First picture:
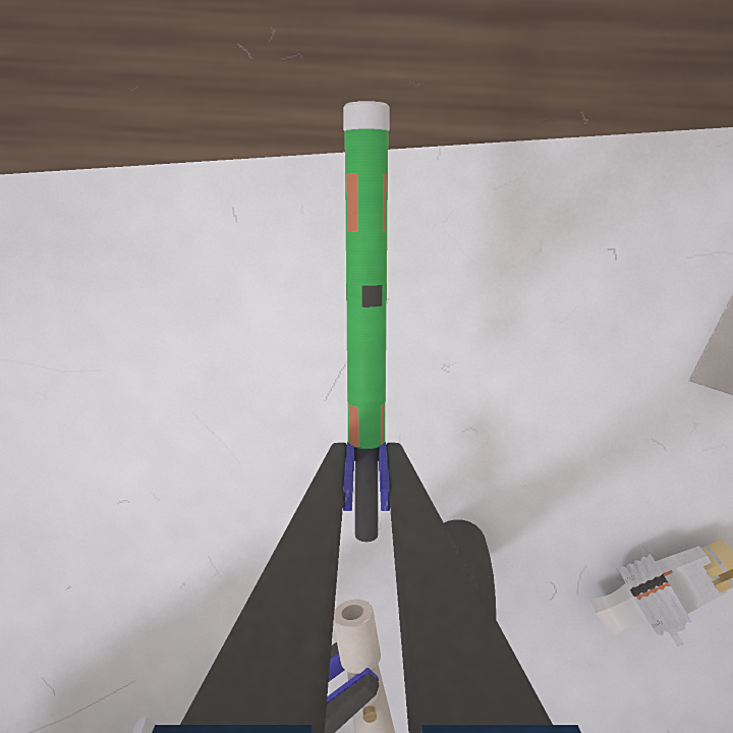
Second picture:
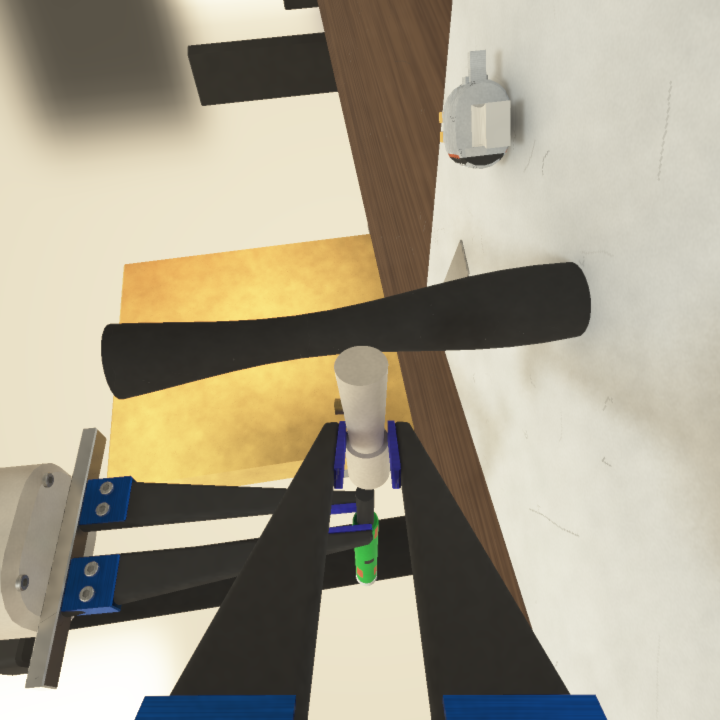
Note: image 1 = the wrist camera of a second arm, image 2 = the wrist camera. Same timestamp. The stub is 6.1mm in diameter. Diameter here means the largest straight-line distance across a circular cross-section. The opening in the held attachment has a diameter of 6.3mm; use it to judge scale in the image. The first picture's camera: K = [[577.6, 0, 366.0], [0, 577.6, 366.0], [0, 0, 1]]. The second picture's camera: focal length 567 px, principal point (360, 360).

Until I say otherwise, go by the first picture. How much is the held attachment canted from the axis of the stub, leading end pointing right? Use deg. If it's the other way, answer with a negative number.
-8.6

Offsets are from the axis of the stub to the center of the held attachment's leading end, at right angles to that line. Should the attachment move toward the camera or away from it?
toward

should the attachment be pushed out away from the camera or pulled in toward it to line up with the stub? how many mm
pulled in toward the camera, 1.0 mm

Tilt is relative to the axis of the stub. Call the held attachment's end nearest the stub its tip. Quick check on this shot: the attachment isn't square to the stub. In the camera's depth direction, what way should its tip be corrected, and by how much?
Toward the camera, 1.6°

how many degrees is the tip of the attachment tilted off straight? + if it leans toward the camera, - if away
-1.6°

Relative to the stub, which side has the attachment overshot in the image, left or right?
Left

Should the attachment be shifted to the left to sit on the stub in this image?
No
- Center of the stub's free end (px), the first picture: (366, 535)
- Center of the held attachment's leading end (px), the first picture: (352, 612)
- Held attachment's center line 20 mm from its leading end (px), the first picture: (363, 670)
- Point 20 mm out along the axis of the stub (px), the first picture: (366, 598)
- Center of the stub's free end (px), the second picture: (365, 492)
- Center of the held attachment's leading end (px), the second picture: (369, 471)
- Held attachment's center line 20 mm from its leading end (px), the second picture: (365, 429)
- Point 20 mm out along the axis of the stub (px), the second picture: (364, 466)
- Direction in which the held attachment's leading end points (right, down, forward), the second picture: [0.05, 0.68, 0.73]
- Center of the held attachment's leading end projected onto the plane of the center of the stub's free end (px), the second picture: (369, 503)
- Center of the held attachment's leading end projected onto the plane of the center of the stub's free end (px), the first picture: (351, 533)

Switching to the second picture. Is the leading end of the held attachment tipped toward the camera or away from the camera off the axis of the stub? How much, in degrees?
8.5° toward

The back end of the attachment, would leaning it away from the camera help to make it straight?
No
